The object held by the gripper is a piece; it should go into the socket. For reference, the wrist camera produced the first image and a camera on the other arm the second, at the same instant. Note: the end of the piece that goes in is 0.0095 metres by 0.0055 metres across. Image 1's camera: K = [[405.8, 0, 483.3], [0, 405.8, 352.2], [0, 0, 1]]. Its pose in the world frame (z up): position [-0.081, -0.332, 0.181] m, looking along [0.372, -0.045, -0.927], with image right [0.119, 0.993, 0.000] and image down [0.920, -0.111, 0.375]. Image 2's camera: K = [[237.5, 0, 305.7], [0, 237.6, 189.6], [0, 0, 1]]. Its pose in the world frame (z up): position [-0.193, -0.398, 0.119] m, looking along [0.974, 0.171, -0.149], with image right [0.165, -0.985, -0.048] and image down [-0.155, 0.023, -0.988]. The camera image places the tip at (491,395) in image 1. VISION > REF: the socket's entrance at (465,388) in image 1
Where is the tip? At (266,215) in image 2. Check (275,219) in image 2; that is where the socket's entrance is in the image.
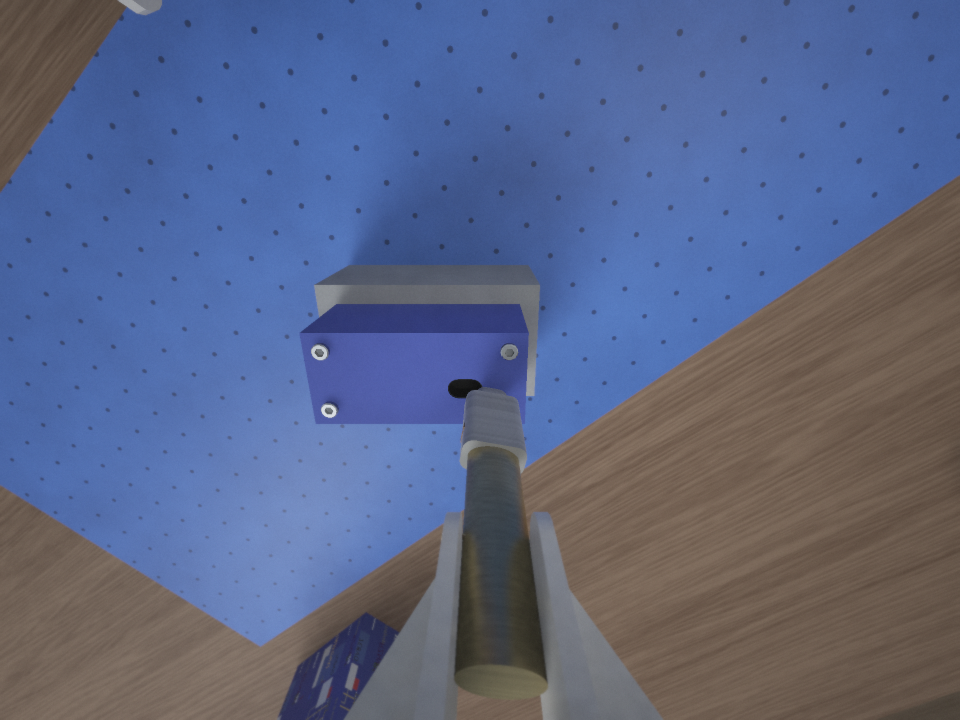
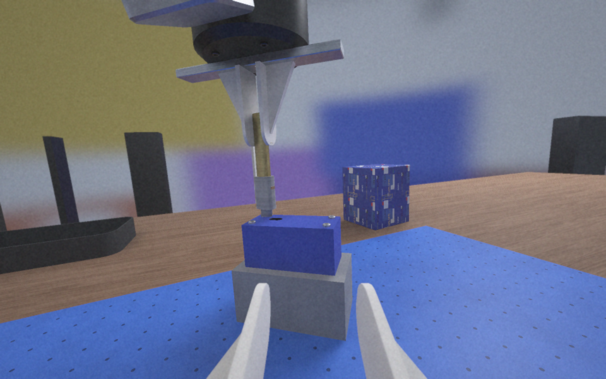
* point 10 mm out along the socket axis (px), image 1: (463,405)
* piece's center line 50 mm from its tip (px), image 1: (495,523)
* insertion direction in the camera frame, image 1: [0.00, -0.38, 0.93]
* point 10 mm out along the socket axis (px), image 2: (274,206)
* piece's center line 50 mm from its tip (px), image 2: (261,150)
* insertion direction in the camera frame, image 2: [0.05, 0.99, 0.15]
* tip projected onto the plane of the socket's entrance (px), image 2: (267,218)
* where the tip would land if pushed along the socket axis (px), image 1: (491,393)

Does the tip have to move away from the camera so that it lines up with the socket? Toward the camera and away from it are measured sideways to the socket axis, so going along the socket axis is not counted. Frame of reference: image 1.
no

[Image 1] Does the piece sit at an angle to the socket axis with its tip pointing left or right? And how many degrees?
0°

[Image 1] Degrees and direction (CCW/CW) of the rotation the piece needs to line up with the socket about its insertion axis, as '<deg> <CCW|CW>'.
12 CCW

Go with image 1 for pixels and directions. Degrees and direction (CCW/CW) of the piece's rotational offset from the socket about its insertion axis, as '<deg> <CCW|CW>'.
12 CW

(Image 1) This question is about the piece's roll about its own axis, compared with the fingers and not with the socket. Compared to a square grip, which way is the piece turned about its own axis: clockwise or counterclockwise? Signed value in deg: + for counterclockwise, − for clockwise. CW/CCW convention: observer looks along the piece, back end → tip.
-12

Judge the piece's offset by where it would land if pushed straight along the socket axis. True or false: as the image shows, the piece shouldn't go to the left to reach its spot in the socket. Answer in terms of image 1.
False

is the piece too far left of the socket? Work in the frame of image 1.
no

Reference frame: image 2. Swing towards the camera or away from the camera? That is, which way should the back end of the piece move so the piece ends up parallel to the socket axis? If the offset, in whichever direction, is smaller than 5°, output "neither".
neither
